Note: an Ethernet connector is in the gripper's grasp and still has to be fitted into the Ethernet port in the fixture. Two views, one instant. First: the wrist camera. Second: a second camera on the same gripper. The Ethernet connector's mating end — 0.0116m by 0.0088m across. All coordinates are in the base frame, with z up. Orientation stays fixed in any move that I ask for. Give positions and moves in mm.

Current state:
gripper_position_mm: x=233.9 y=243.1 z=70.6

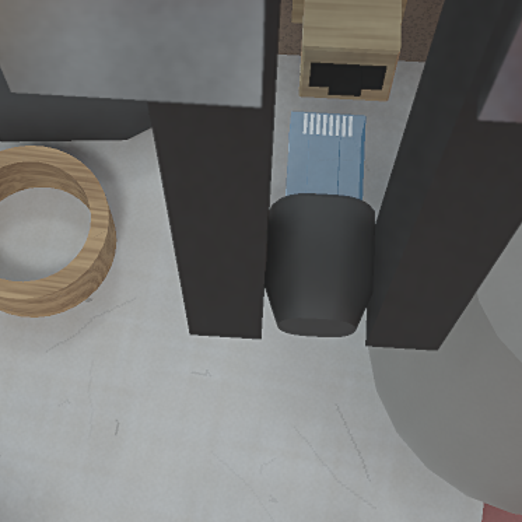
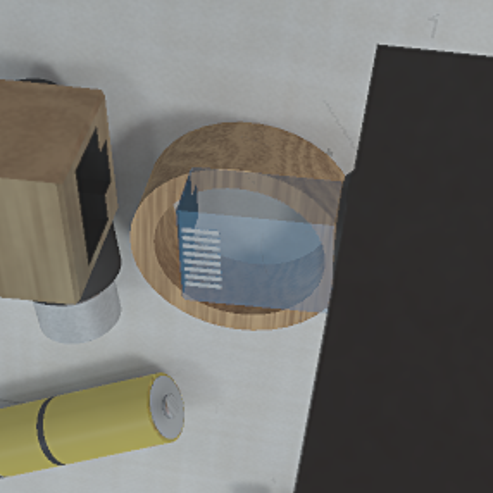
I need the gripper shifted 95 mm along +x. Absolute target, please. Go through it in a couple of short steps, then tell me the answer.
Now at x=233.9 y=243.1 z=70.6
Move by x=95.0 y=0.0 z=0.0
x: 233.9 + 95.0 = 328.9
y: 243.1 + 0.0 = 243.1
z: 70.6 + 0.0 = 70.6
Answer: x=328.9 y=243.1 z=70.6
